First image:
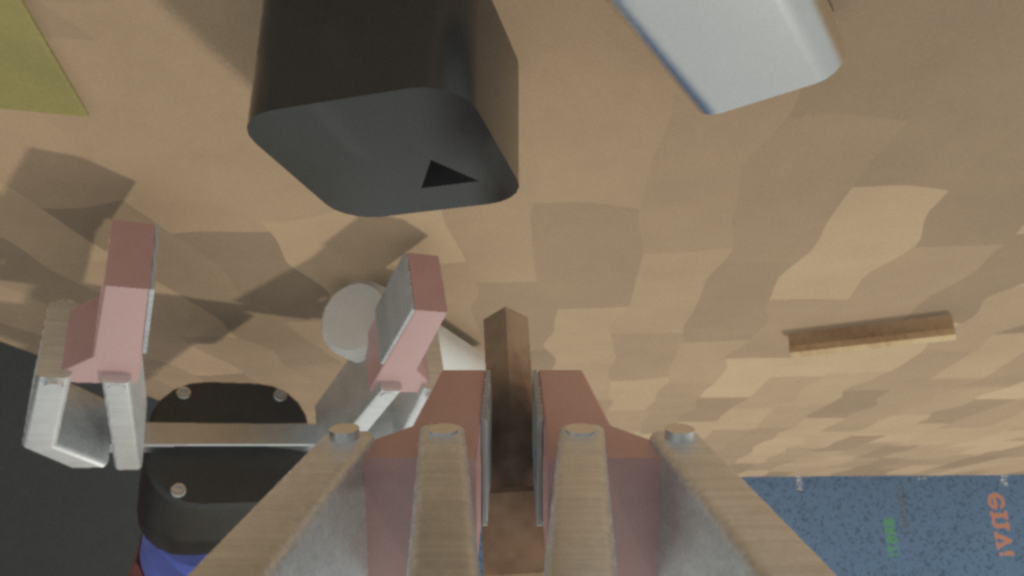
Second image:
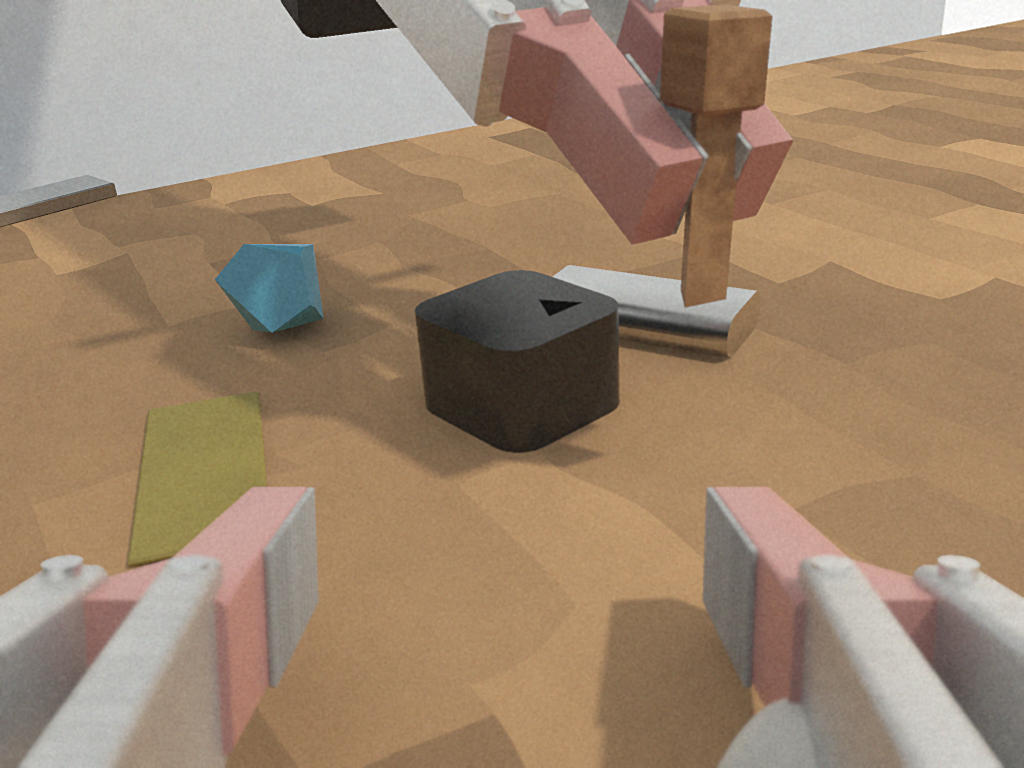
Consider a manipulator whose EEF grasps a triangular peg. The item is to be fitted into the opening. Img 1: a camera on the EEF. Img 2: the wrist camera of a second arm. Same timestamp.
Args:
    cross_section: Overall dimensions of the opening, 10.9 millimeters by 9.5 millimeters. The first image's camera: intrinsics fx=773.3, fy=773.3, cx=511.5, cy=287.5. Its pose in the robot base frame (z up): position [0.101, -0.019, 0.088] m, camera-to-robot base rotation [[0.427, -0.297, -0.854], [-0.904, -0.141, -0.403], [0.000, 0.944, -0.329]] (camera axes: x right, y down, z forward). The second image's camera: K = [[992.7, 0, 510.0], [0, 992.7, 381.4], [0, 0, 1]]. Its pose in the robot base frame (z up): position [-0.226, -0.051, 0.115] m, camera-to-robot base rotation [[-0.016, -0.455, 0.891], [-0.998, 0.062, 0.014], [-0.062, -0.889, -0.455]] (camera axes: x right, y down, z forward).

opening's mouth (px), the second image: [556, 305]
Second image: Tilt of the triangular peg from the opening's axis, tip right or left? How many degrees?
left, 3°
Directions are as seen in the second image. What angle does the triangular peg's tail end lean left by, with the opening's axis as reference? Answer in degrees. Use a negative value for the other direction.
-3
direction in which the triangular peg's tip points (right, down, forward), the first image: [-0.05, -0.94, 0.33]
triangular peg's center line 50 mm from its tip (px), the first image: [518, 557]
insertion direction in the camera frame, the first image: [0.00, -0.94, 0.33]
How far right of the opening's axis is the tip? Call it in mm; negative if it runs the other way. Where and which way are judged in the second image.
29.7
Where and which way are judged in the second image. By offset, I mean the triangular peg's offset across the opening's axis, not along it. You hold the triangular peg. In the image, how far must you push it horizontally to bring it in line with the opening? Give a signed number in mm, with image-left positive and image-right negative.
+29.7 mm
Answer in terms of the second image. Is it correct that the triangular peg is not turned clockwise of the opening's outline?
No
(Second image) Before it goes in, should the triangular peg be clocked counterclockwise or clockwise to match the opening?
counterclockwise
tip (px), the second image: [697, 298]
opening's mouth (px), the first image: [443, 176]
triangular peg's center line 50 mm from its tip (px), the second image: [716, 32]
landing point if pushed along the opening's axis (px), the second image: [695, 357]
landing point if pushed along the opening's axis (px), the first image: [505, 259]
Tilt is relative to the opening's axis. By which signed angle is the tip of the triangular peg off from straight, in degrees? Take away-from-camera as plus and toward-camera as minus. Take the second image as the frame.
-2°
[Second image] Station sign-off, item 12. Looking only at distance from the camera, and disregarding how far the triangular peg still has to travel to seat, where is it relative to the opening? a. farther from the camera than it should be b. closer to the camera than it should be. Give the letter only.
b
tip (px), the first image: [505, 314]
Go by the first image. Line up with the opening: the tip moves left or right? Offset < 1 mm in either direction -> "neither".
left
